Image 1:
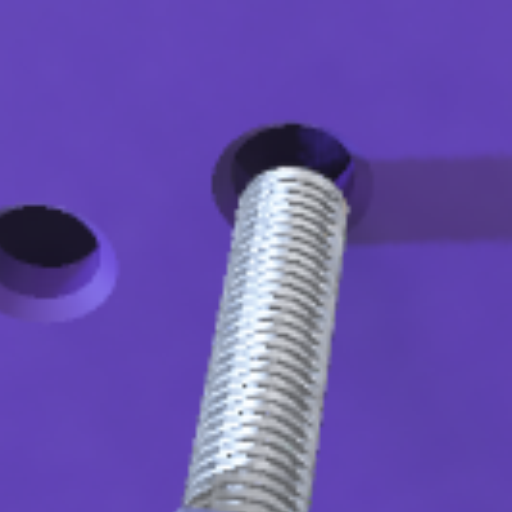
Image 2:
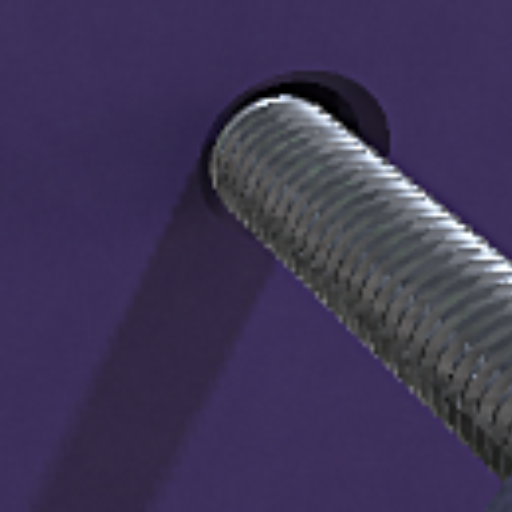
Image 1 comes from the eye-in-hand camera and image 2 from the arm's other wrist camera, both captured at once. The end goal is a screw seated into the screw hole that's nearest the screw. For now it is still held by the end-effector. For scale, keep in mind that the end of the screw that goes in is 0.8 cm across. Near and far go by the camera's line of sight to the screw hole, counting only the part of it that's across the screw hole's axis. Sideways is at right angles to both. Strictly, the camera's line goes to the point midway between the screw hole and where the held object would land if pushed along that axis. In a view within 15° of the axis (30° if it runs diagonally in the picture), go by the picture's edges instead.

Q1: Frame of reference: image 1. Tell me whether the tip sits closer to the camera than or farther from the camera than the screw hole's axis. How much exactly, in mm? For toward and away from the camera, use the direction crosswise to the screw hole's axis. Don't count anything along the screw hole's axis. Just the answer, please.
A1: 1.7 mm farther
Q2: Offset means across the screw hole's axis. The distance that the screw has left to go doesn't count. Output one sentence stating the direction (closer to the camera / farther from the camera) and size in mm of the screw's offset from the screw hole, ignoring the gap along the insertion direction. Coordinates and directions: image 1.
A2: The screw is 1.7 mm farther from the camera.
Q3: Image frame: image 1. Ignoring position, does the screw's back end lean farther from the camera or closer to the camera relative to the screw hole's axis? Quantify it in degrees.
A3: 3° closer
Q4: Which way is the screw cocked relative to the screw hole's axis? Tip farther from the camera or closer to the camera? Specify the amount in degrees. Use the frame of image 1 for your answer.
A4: 3° farther
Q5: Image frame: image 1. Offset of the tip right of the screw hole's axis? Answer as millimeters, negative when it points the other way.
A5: 0.1
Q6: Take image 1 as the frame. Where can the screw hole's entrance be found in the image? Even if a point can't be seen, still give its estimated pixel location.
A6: [292, 186]
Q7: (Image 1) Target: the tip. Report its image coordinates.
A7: [294, 209]
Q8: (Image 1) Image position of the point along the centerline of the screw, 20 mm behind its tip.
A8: [264, 394]
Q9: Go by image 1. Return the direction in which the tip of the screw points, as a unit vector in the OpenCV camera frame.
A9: [0.11, -0.63, 0.77]
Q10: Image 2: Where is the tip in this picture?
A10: [270, 154]
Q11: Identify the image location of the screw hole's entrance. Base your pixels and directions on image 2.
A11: [293, 157]
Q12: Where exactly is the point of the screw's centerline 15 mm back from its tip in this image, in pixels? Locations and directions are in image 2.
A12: [391, 263]
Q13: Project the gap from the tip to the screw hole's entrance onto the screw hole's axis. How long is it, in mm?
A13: 0.5 mm
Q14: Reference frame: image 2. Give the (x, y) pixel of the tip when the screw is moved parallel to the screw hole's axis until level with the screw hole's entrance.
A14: [268, 151]
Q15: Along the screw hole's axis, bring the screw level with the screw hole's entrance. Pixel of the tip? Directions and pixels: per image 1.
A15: [294, 205]
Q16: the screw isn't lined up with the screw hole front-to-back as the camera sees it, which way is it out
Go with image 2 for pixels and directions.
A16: forward, toward the camera
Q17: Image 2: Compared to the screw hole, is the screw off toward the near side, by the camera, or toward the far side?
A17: Toward the near side, 1.4 mm.
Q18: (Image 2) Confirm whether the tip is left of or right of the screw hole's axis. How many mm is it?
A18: 0.9 mm left
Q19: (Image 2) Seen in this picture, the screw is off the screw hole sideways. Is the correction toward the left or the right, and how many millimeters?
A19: Toward the right, 0.9 mm
